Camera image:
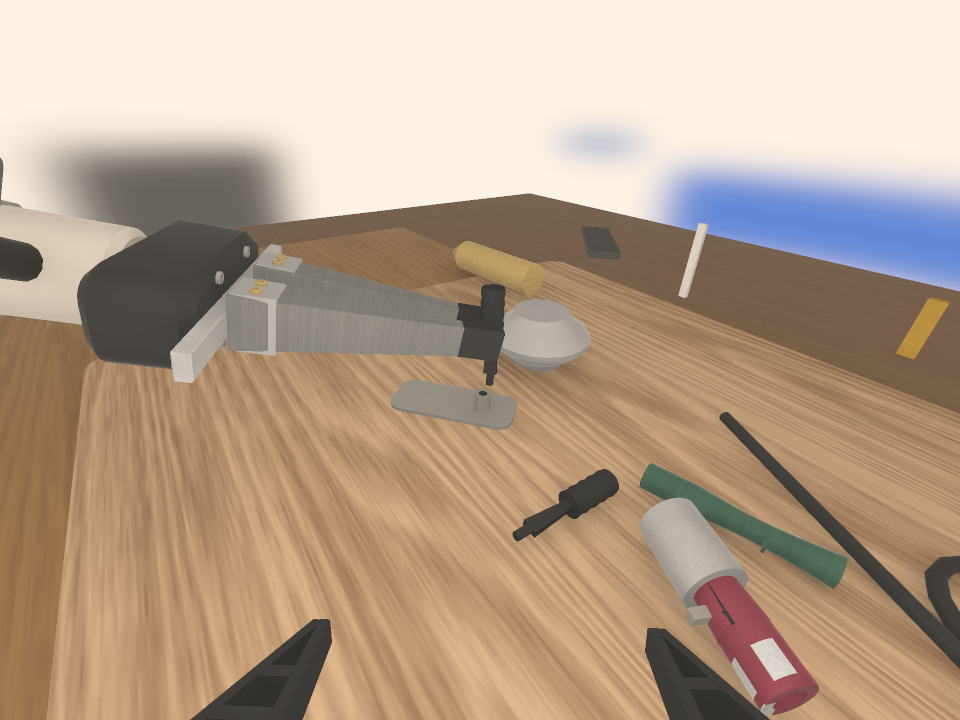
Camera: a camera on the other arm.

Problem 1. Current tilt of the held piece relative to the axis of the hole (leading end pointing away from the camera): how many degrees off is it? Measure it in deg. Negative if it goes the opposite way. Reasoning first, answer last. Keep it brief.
If it were straight, the held piece would be seen about 57° from end-on
It's seen about 63° from end-on
Its top leans 63 - 57 = 6° further from the camera, so its leading end points nearer to the camera
Answer: -6
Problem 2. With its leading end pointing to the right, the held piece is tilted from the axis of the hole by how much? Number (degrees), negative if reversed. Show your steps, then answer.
Leading end at (489, 384)
50 mm back along its center line: (493, 290)
If it were straight, that would be at (494, 293)
The difference has a component of 1.3 px to the left
At about 2.14 px/mm, that's 1.3 / 2.14 = 0.6 mm
Its top leans asin(0.6 / 50) = 1° that way, so its leading end points to the right
Answer: 1
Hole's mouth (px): (483, 393)
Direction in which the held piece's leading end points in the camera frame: [-0.02, 0.91, 0.42]
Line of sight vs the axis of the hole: 55°
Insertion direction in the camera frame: [-0.03, 0.86, 0.51]
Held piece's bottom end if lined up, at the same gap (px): (483, 383)
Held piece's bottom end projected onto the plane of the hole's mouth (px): (489, 394)
